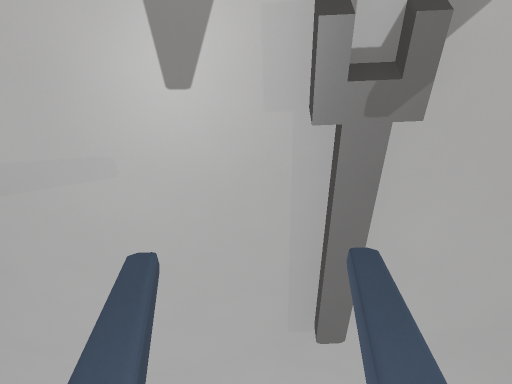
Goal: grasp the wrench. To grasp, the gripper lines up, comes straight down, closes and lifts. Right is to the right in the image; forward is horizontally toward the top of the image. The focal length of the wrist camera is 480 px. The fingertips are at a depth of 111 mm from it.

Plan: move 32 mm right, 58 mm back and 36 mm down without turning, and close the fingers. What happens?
It's held firmly, and lifts cleanly.

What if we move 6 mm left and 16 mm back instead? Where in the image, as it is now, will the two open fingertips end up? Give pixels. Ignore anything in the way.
[142, 296] and [314, 292]

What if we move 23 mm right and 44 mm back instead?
[256, 342] and [403, 339]

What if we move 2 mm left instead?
[147, 260] and [337, 255]
